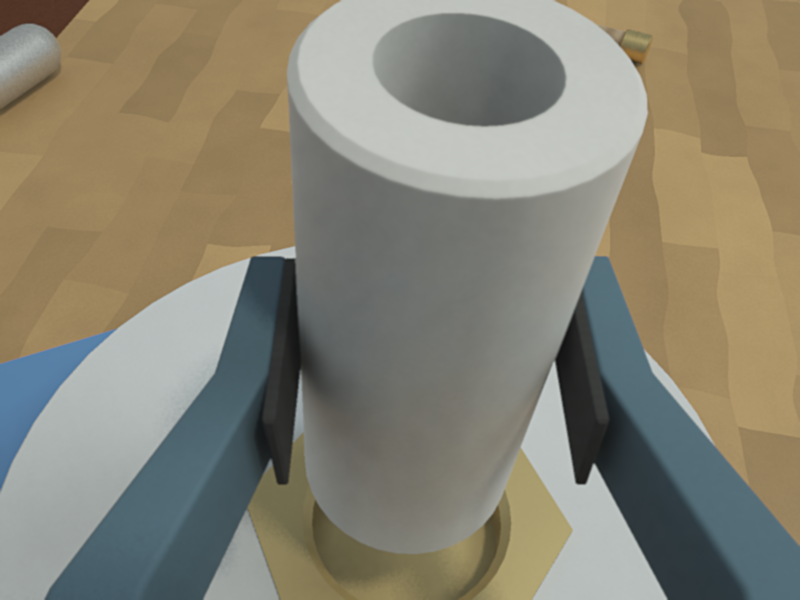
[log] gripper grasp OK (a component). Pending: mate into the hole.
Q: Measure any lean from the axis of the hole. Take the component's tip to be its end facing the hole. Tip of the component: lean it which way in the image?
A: Right

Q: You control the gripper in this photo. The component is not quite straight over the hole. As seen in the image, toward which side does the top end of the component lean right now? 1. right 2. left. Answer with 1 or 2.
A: 1

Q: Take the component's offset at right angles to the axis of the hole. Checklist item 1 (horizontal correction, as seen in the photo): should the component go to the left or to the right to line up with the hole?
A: Right

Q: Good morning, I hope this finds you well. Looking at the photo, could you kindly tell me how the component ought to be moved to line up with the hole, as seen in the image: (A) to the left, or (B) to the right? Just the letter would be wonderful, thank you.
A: B
